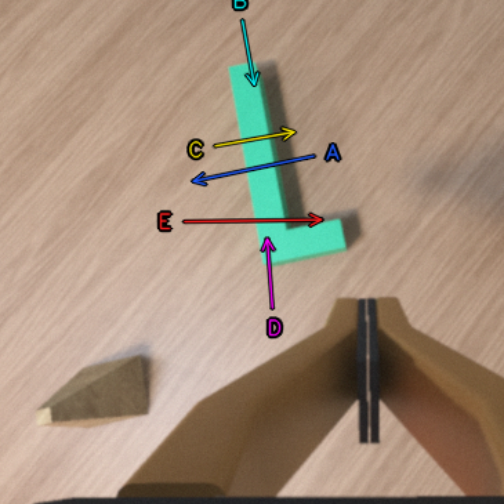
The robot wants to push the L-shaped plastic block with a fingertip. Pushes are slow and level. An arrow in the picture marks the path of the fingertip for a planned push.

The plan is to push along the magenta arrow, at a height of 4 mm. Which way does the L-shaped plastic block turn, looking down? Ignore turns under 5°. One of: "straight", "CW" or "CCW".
straight
